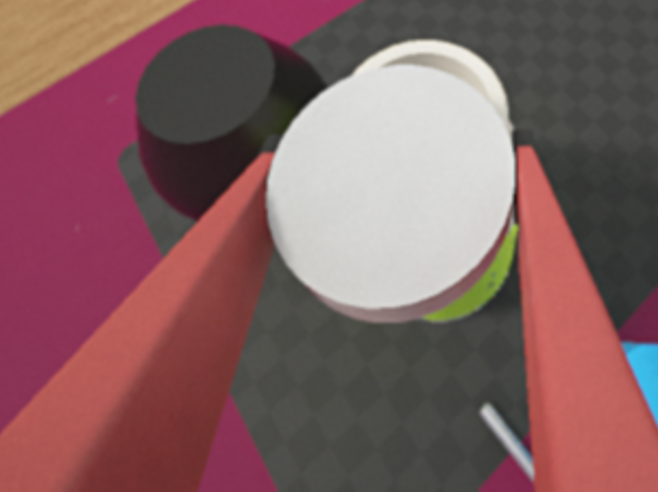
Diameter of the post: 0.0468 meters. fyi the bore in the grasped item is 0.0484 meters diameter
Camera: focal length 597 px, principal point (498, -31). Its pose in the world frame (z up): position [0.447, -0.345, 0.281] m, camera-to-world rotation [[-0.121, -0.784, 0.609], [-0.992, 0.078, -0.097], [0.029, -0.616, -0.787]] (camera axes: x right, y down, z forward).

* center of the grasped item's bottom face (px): (400, 194)
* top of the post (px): (421, 114)
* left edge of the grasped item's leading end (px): (285, 229)
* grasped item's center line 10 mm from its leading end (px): (395, 177)
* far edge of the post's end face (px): (403, 45)
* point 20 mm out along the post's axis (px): (414, 79)
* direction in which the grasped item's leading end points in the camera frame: [-0.01, 0.65, 0.76]
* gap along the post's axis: 10.3 mm
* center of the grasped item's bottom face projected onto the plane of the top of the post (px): (404, 208)
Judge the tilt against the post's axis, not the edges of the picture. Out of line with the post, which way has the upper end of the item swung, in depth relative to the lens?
Away from the lens
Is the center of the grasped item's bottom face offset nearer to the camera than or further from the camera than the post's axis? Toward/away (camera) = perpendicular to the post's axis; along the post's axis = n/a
nearer
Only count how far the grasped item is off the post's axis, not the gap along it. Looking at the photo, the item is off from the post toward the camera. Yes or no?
Yes
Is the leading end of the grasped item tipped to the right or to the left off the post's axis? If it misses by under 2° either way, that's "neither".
neither
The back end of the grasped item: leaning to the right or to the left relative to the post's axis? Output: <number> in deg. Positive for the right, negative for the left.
0
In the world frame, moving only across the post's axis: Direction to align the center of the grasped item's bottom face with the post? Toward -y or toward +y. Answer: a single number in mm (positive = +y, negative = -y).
-5.0
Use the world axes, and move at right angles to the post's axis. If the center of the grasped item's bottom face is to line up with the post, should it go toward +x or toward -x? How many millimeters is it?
+x, 23.9 mm
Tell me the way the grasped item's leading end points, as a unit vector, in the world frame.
[-0.05, -0.01, -1.00]
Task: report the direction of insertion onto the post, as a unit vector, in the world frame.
[0.00, 0.00, -1.00]
